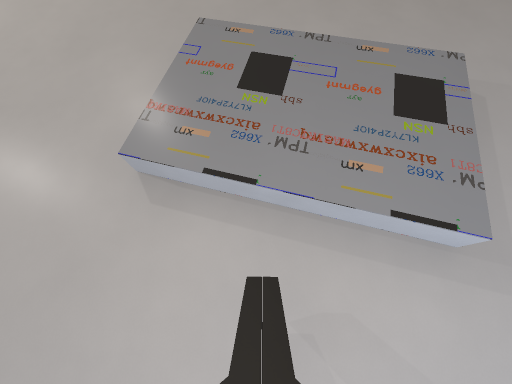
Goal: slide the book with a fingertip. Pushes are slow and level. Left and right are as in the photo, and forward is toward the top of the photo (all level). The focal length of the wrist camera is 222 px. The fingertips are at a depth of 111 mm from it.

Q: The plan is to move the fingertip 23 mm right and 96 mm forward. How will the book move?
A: It slides along with almost no turn.

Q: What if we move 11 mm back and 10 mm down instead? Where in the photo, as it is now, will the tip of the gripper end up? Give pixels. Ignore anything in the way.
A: (262, 314)
